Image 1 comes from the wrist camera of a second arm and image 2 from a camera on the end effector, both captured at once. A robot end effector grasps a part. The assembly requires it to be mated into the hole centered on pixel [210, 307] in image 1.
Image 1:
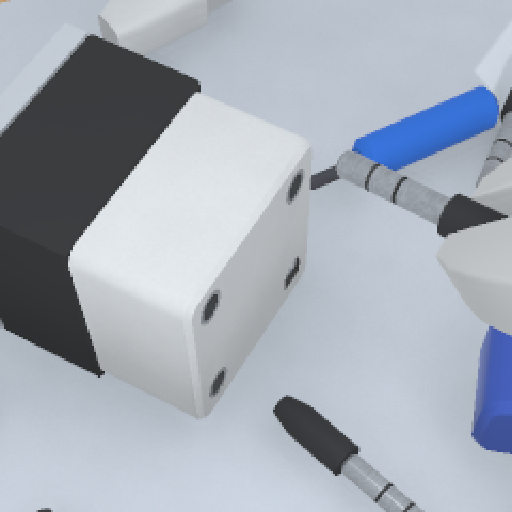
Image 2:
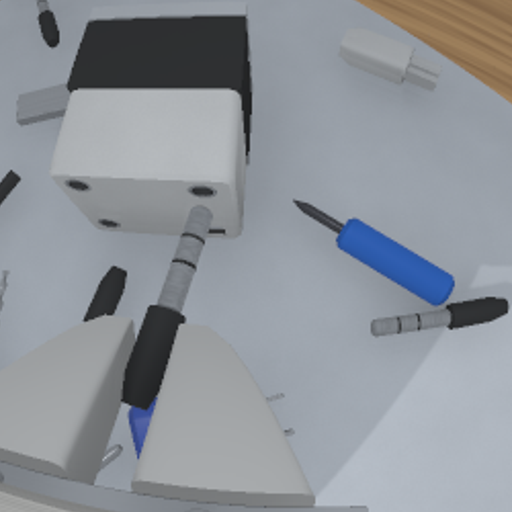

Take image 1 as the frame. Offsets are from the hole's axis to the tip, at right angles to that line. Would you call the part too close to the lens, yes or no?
No
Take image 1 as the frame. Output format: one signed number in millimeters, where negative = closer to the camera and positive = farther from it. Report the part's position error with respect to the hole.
15.6
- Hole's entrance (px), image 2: (78, 185)
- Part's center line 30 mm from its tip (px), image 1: (450, 214)
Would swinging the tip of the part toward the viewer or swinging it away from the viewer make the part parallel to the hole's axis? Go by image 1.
Toward
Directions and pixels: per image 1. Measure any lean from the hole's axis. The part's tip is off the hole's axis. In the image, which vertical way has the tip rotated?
Up
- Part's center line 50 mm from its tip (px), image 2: (139, 390)
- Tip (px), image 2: (202, 210)
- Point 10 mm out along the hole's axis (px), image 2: (71, 214)
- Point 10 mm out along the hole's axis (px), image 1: (248, 325)
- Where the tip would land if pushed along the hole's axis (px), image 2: (206, 174)
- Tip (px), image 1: (342, 162)
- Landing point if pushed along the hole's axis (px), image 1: (301, 144)
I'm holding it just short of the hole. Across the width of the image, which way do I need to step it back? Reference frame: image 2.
To the left.
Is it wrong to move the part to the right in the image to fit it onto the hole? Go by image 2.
Yes
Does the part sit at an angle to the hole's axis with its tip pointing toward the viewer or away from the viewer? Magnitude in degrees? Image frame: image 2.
Away, 5 degrees
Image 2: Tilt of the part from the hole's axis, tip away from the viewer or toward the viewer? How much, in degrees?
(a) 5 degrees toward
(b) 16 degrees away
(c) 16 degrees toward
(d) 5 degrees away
d
